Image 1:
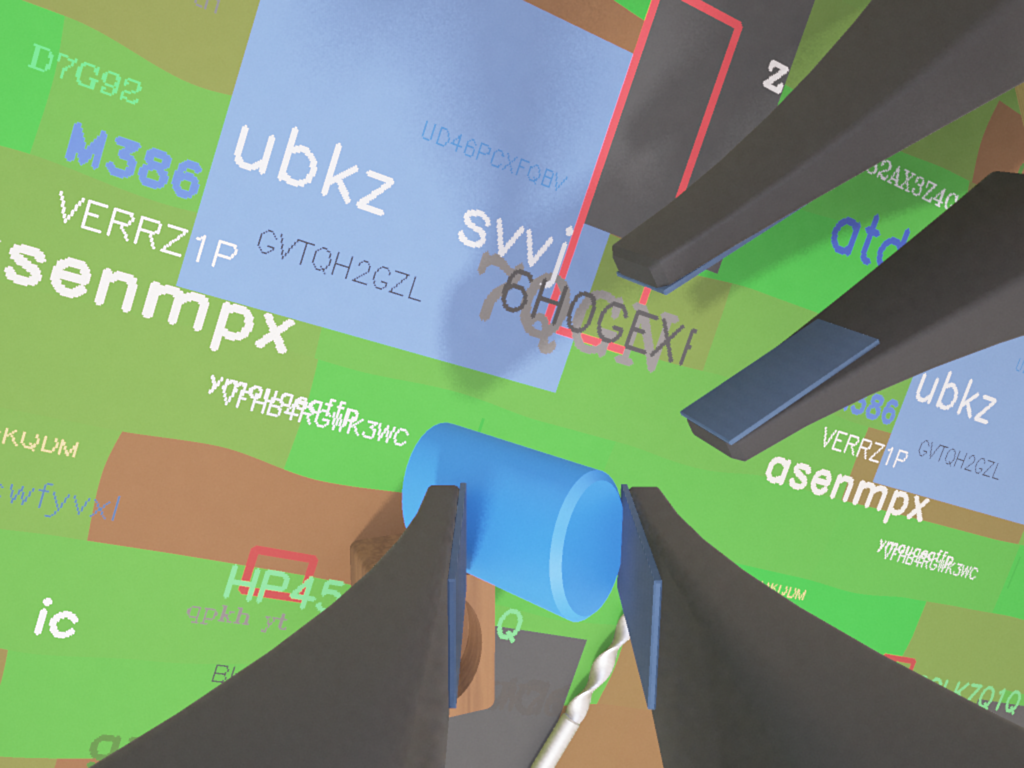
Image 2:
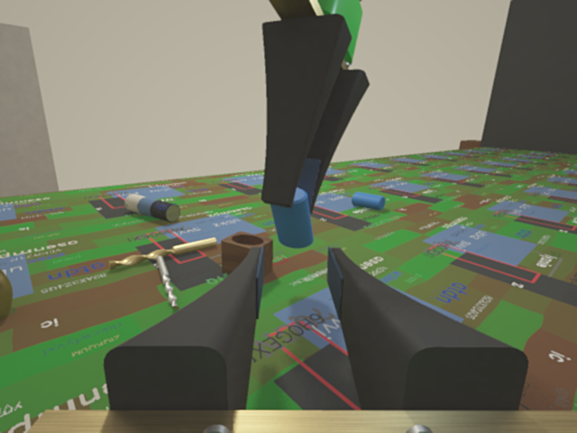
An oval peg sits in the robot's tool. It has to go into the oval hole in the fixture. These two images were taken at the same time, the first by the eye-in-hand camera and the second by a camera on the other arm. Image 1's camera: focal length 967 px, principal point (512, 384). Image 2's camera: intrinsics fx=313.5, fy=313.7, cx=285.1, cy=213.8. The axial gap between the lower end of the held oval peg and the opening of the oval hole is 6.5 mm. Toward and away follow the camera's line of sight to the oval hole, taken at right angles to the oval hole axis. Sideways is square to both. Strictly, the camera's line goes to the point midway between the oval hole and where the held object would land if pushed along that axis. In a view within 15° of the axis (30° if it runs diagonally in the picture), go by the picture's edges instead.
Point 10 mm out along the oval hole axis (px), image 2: (247, 225)

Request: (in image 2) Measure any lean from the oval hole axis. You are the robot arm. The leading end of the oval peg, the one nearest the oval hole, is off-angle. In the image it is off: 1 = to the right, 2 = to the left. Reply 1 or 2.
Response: 1

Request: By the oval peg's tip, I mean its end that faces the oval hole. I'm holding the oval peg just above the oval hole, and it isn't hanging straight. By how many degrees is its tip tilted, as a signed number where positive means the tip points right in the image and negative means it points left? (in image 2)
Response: 11.7°
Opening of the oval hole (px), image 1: (439, 650)
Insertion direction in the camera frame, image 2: [-0.03, 0.95, 0.30]

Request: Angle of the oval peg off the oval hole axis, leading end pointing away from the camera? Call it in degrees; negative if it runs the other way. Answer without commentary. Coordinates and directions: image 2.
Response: +19.5
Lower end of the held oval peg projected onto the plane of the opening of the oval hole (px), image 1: (424, 475)
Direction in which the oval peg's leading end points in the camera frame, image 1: [-0.71, -0.19, 0.68]
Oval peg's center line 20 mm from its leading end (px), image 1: (520, 520)

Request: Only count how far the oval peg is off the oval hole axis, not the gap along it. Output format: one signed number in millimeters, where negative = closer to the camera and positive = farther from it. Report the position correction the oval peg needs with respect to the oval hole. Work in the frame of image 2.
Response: 15.6
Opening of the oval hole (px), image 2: (247, 239)
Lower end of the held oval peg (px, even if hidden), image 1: (435, 487)
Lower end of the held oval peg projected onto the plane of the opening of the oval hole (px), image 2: (295, 249)

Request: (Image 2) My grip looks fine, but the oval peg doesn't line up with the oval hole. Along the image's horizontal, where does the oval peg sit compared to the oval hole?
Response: To the right of it.

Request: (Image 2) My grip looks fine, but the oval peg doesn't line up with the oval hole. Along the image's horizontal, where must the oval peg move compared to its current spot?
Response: To the left of it.
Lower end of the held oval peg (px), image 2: (295, 240)
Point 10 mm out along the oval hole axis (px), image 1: (458, 678)
